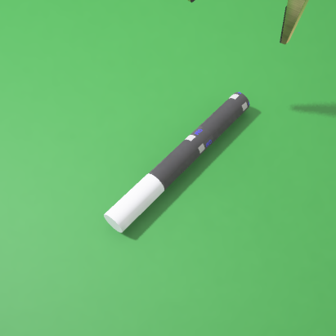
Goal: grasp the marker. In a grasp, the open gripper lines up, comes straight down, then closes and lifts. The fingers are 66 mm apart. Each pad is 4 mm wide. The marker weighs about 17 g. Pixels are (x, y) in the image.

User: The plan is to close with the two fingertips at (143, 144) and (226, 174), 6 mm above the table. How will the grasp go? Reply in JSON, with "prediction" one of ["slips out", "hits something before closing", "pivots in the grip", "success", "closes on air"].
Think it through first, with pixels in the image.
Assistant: Way in: clear.
The fingers overlap it by 10 mm from their tips.
Width at the pads: 16 mm
Once gripped, the pads press on it about 15° from head-on.
Weight: about 17 g
Center of mass: (183, 155), 1 mm horizontally from the middle of where it's gripped
The pads can hold that.
Answer: {"prediction": "success"}
